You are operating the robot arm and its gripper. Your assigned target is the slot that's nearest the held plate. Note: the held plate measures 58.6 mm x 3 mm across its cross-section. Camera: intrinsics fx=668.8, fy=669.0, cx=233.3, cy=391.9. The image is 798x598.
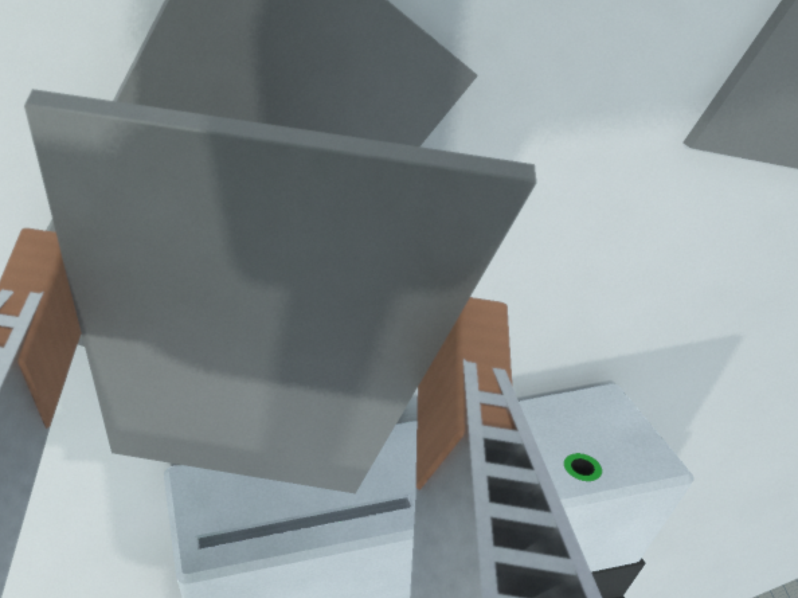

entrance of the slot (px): (305, 521)

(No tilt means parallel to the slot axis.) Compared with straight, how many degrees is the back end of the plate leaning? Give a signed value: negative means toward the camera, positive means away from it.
-15°

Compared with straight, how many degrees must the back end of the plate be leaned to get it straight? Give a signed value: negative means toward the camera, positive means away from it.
+15°
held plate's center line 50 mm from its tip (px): (249, 353)
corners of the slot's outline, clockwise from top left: (197, 537), (407, 496), (411, 506), (199, 547)
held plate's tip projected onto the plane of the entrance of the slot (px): (243, 536)
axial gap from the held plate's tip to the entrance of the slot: 30.0 mm
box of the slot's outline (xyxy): [197, 496, 411, 547]
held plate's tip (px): (233, 468)
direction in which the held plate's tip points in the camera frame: [-0.05, 0.49, 0.87]

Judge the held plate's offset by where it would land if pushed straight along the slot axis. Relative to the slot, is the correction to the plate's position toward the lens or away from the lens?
Away from the lens

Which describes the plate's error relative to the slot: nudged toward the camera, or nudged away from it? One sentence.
It's nudged toward the camera.

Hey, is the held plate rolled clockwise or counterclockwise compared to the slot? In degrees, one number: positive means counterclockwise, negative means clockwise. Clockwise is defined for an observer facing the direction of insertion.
-19

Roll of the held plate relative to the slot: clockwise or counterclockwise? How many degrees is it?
clockwise, 19 degrees
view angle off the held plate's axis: 23 degrees
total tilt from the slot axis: 17 degrees
